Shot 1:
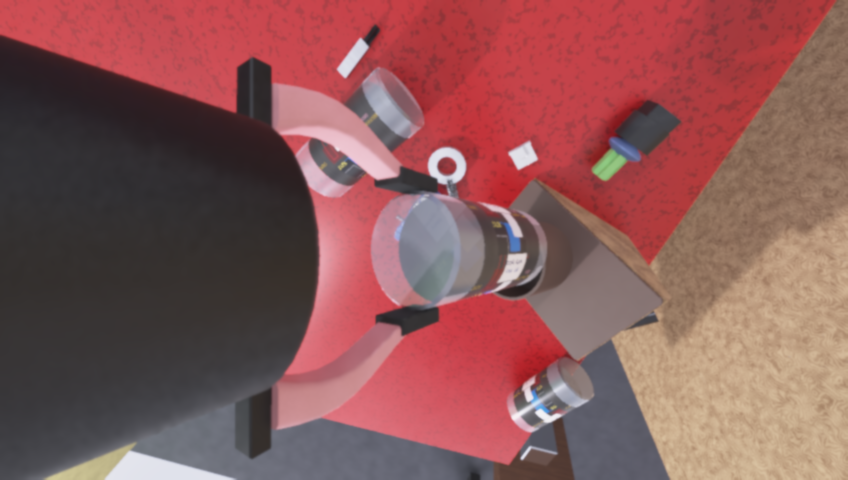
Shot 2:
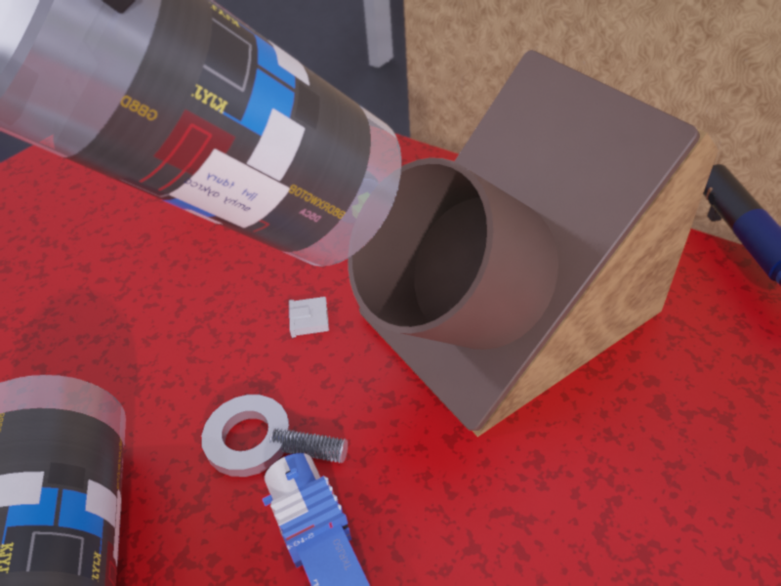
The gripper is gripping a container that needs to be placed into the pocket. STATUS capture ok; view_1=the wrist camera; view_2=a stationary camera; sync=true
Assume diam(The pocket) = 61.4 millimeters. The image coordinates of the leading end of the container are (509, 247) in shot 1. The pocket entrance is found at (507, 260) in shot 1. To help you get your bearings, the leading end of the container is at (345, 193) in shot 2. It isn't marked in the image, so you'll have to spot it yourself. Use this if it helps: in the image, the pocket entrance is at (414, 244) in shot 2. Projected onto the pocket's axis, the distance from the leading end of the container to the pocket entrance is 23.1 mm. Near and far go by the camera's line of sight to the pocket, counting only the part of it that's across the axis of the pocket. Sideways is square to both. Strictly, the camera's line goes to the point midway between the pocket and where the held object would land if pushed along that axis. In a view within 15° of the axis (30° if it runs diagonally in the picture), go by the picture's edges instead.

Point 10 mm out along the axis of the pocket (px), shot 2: (397, 237)

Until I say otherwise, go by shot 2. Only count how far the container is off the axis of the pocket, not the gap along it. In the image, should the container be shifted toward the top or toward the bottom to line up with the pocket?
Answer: Toward the bottom

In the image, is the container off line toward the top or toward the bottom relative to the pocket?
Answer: Toward the top
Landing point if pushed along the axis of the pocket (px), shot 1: (525, 245)
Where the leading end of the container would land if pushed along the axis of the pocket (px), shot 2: (385, 211)
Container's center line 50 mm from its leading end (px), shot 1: (475, 248)

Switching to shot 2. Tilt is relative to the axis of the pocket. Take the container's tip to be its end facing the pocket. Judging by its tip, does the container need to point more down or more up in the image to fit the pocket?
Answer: up

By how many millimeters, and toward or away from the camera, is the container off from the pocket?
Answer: 19.5 mm away from the camera.

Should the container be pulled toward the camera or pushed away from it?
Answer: pulled
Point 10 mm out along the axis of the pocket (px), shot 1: (501, 261)
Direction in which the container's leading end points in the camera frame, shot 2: [0.66, 0.29, 0.69]
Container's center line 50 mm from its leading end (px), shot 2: (228, 128)

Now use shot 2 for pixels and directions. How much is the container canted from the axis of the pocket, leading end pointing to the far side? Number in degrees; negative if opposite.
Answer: -6

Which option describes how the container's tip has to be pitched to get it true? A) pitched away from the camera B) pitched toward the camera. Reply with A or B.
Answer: A

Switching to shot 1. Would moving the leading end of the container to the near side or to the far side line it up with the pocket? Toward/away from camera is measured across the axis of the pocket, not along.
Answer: Far side

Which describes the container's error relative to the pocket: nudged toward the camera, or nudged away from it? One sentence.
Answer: It's nudged toward the camera.

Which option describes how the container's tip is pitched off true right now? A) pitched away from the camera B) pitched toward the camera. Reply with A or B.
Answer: A

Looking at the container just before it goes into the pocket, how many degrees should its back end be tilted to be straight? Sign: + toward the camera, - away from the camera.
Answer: -8°
